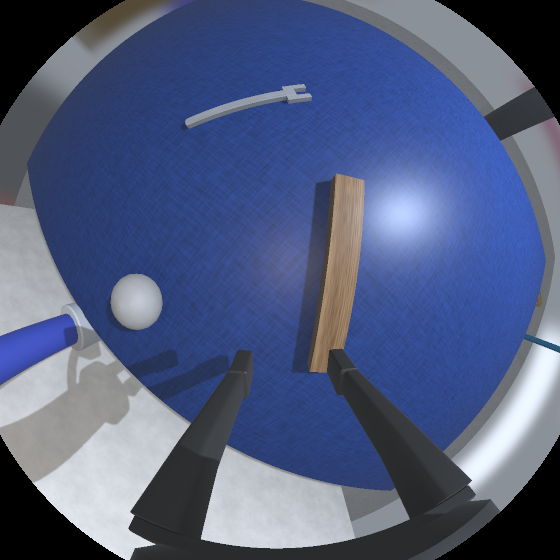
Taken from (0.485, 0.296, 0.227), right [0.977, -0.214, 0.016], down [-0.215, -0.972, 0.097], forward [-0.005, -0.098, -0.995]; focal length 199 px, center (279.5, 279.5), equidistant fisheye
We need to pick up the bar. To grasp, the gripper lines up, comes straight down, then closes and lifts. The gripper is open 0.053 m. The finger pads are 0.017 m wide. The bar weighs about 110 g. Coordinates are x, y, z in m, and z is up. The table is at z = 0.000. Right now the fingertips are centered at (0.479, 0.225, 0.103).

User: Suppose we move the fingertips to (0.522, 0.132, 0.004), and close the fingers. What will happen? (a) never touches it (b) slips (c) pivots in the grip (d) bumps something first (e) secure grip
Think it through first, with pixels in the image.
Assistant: Open fingertips: (311, 378) and (349, 375)
Their height above the table: 0.004 m
Way in: clear.
Between the pads: nothing. They close 0.010 m to the side of it.
Answer: a
